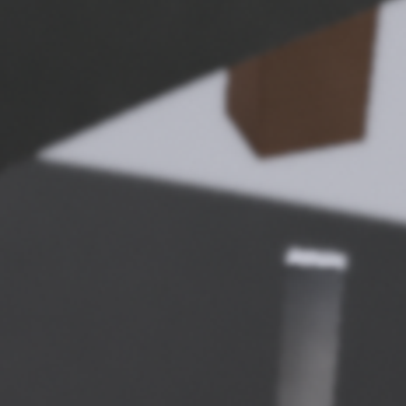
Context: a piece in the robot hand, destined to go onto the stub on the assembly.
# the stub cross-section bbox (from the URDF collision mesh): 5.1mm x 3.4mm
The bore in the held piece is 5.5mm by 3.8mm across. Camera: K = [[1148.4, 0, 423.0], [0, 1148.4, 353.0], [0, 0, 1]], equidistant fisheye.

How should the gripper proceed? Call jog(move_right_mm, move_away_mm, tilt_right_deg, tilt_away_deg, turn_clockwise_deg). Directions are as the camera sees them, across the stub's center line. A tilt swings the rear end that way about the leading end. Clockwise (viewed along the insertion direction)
jog(2.9, -0.4, 0, 19, 29)

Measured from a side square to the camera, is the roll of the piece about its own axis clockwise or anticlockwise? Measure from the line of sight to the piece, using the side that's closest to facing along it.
anticlockwise

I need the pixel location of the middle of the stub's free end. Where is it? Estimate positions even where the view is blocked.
[316, 258]

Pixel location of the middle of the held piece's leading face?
[294, 128]

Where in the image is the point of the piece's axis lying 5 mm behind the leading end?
[297, 78]

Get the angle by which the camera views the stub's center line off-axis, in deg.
71°

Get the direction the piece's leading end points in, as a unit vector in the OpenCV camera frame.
[-0.12, 0.73, 0.67]

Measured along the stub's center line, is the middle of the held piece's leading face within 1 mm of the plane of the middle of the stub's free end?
no

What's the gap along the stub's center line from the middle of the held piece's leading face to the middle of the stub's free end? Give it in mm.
11.9 mm

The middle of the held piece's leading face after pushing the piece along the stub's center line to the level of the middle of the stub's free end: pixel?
[284, 255]
